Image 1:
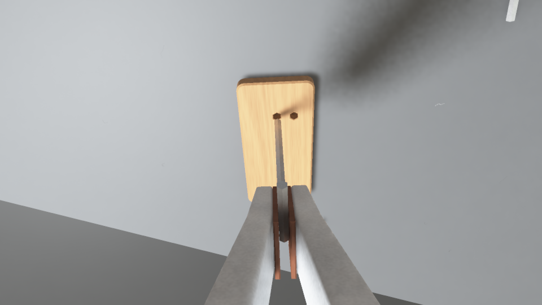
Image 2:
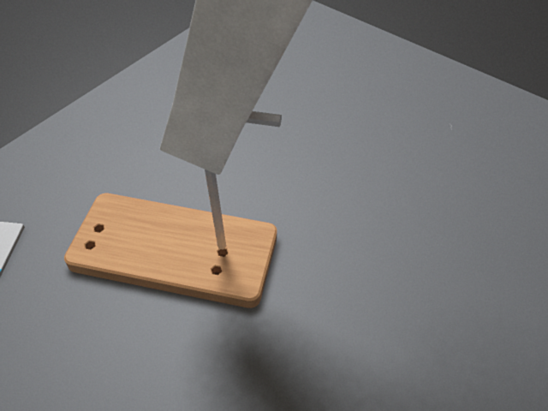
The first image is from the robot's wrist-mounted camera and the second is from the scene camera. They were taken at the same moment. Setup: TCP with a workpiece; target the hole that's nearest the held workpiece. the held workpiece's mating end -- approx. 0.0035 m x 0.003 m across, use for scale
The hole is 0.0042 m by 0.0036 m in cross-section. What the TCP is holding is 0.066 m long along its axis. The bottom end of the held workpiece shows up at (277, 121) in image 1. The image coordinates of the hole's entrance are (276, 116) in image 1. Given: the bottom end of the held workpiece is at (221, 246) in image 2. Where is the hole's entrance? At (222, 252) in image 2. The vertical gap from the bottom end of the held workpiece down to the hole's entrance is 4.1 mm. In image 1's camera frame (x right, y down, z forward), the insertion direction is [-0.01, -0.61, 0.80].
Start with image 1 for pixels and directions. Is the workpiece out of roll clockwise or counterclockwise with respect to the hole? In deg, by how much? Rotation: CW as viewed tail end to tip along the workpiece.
Hard to tell from this view: probably between 13° clockwise and 17° counterclockwise. I'd look again from closer, or from another side.
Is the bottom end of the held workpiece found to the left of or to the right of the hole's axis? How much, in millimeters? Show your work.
Tip at (277, 121), hole at (276, 116)
Gap along the axis ≈ 4.1 mm
Pushed straight in, it lands at (277, 116)
Its miss has a component of 0.5 px right
Scale that way ≈ 2.13 px/mm
Offset = 0.5 / 2.13 = 0.2 mm
So: Right, 0.2 mm
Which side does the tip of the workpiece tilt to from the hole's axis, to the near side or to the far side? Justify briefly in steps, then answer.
If it were straight, the workpiece would be seen about 32° from end-on
It's seen about 34° from end-on
Its tail end leans 34 - 32 = 2° to the far side, so its tip points to the near side
So: Near side
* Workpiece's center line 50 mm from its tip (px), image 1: (282, 201)
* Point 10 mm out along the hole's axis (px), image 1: (277, 128)
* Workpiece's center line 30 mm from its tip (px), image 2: (213, 192)
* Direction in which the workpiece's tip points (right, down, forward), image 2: [0.02, 0.64, 0.77]
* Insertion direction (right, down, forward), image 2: [-0.02, 0.63, 0.77]
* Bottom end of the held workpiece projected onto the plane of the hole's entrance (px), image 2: (222, 252)
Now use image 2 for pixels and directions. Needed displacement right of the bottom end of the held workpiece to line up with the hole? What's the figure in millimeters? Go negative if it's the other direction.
0.1
